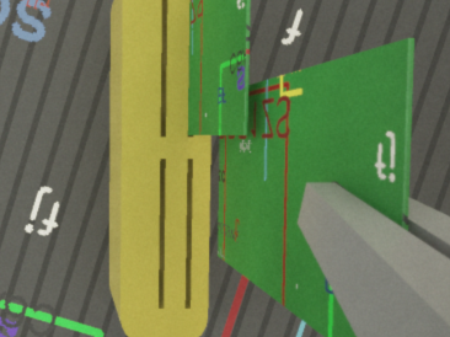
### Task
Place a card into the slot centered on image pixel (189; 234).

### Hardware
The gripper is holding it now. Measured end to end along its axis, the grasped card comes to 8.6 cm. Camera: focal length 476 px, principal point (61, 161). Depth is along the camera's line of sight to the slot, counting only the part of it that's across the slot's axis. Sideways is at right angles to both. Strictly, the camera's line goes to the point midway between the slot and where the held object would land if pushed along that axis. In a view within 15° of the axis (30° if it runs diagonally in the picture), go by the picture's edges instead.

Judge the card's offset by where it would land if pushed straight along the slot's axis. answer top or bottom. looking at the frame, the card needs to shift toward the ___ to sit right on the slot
bottom

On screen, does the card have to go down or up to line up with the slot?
Down
